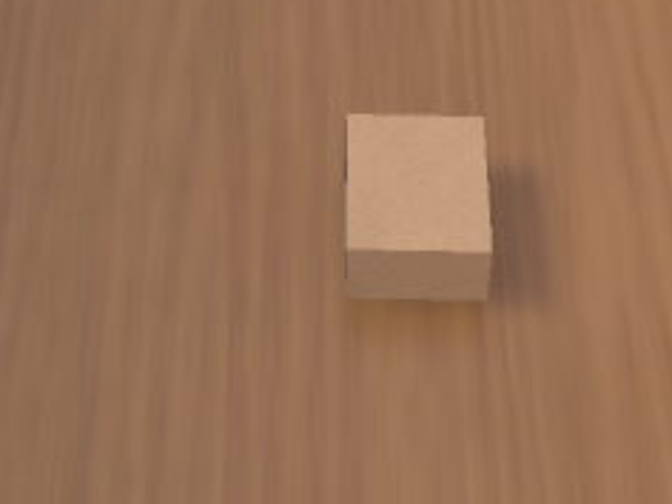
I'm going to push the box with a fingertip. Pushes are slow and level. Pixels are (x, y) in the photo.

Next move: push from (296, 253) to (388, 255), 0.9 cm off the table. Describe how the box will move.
It slides, and turns counterclockwise by about 35° (seen from above).
